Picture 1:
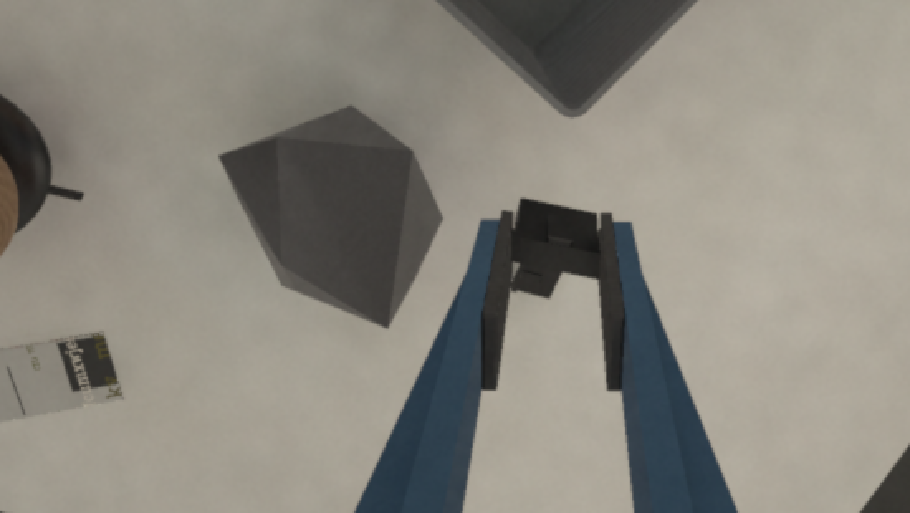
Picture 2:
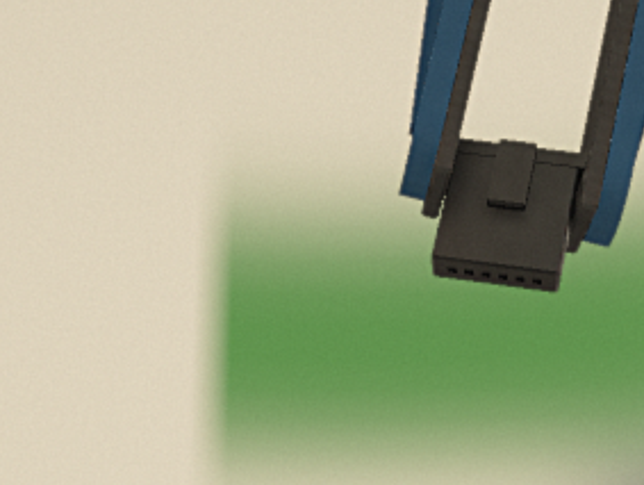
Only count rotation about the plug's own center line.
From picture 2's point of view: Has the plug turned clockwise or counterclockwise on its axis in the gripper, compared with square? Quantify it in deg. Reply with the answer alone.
12 degrees counterclockwise
